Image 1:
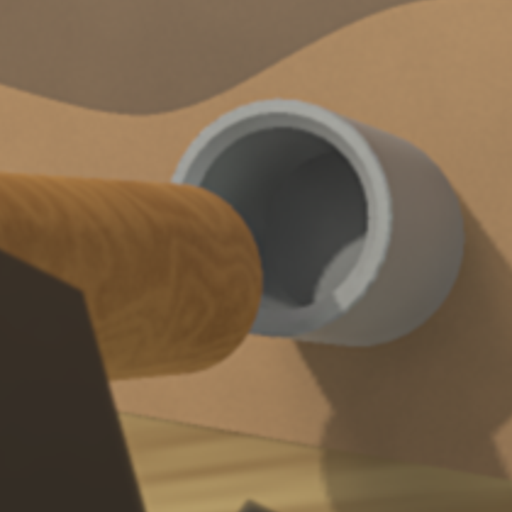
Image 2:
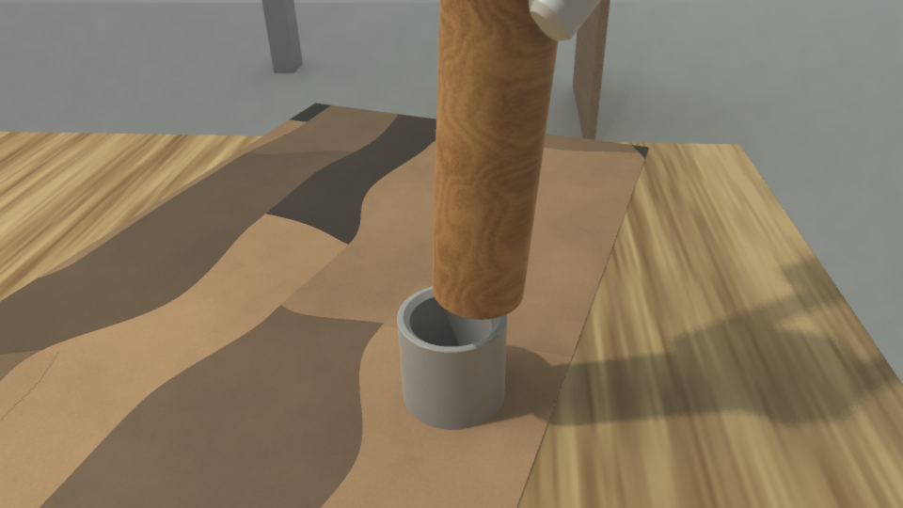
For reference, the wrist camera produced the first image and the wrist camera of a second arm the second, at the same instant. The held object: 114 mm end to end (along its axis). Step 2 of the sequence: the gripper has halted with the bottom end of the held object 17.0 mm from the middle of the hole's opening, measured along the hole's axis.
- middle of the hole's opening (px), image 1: (273, 216)
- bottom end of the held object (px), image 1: (174, 278)
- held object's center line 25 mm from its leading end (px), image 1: (79, 279)
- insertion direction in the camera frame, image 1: [0.59, 0.17, 0.79]
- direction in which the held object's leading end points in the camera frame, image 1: [0.64, 0.09, 0.77]
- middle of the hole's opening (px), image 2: (452, 314)
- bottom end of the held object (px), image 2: (477, 288)
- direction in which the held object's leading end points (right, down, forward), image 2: [-0.04, 0.79, 0.61]
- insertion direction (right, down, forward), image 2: [0.02, 0.84, 0.54]
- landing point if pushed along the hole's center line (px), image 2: (477, 334)
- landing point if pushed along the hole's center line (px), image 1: (225, 286)
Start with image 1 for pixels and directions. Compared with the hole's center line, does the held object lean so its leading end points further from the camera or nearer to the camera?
nearer
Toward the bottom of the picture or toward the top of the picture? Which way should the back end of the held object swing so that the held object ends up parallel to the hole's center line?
up
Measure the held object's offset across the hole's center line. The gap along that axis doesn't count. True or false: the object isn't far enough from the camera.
False
